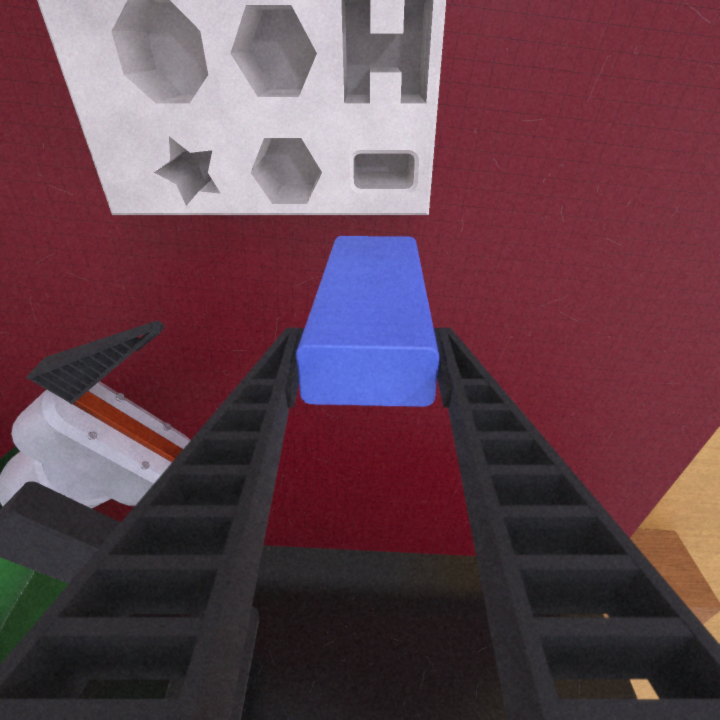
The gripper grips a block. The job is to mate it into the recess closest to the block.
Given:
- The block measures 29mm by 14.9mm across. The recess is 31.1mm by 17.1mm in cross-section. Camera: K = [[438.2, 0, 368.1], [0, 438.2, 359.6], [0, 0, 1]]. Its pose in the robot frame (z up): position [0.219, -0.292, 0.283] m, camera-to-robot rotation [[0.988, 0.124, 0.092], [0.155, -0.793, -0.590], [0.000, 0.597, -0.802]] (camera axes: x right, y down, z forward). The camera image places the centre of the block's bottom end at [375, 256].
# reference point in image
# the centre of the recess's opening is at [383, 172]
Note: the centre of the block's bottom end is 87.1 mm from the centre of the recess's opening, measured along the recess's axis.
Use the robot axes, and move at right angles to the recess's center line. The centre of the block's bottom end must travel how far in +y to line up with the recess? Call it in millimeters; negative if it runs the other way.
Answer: 8.6
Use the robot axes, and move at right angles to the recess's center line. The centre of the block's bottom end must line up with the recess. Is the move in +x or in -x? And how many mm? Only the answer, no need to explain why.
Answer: 4.2 mm +x
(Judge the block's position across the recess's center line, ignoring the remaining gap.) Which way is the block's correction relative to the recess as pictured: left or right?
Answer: Right
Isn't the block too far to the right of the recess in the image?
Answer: No
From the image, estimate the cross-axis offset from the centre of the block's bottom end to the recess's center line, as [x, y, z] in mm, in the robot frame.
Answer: [4.2, 8.6, 0.0]
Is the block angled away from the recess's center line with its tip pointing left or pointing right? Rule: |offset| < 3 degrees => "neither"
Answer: neither
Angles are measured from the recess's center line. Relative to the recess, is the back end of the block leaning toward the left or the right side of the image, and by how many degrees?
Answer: Toward the left side, 2 degrees
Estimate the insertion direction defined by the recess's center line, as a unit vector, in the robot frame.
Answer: [0.00, 0.00, -1.00]
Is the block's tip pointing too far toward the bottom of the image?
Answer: Yes
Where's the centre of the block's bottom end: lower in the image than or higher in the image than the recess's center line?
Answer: lower
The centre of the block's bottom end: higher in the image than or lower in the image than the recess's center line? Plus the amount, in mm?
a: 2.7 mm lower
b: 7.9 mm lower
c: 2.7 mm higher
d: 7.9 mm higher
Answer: b
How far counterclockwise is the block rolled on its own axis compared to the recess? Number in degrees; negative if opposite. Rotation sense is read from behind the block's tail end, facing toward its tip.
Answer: 0
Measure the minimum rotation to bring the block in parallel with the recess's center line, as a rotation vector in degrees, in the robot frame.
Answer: [5, 3, 0]
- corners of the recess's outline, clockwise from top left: [353, 154], [415, 154], [413, 189], [353, 189]
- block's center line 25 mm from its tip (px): [373, 282]
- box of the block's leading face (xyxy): [334, 235, 416, 276]
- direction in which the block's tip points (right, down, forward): [0.03, -0.52, 0.85]
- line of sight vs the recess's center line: 14 degrees
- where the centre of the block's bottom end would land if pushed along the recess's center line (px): [373, 188]
